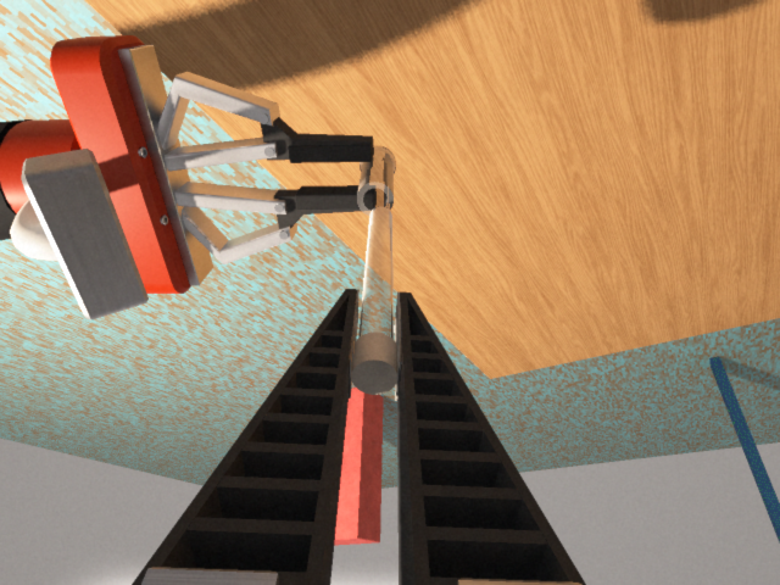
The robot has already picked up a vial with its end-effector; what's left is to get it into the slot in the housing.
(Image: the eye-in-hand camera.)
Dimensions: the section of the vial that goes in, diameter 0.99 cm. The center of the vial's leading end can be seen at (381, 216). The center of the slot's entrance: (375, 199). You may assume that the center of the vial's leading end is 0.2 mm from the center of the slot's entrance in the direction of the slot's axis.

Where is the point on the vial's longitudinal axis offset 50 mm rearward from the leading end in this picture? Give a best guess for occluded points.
(378, 272)

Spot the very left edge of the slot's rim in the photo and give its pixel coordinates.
(363, 199)

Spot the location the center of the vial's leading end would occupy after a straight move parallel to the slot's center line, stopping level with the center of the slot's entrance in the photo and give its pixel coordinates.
(381, 215)

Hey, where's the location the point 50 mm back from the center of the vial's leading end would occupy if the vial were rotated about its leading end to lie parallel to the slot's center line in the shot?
(378, 272)

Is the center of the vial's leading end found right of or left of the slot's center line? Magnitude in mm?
Right, 2.9 mm

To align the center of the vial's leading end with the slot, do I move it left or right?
Left

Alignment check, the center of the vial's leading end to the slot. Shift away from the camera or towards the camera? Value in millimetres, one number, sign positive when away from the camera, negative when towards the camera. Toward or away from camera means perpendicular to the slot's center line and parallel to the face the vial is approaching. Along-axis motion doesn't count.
-7.3

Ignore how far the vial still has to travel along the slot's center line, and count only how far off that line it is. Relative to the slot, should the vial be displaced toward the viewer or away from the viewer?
Toward the viewer

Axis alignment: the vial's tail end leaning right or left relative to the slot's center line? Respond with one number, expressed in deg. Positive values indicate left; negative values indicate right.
0.0
